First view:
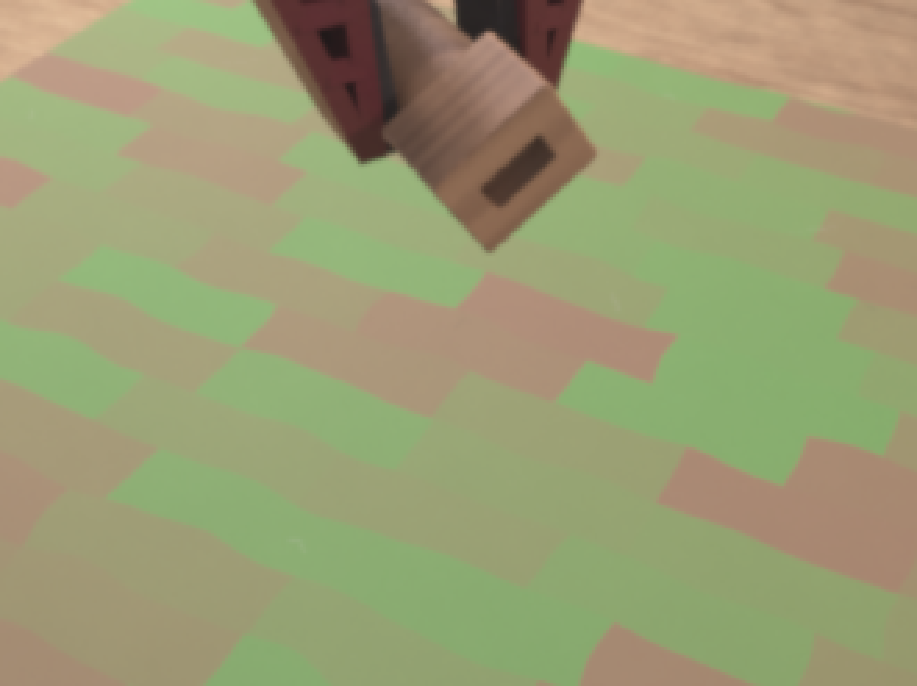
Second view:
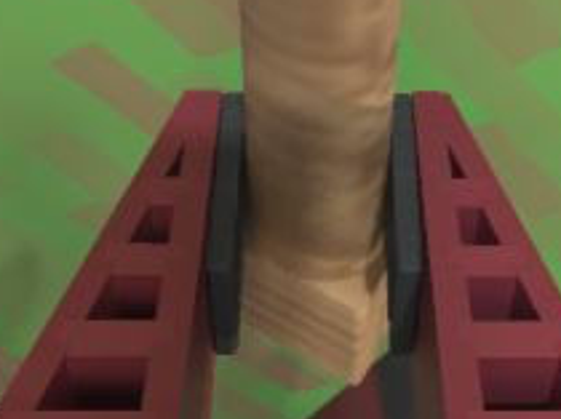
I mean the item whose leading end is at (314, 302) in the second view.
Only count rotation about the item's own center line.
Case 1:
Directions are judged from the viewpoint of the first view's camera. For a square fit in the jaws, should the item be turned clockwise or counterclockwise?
Clockwise

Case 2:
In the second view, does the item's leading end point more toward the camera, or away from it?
Away
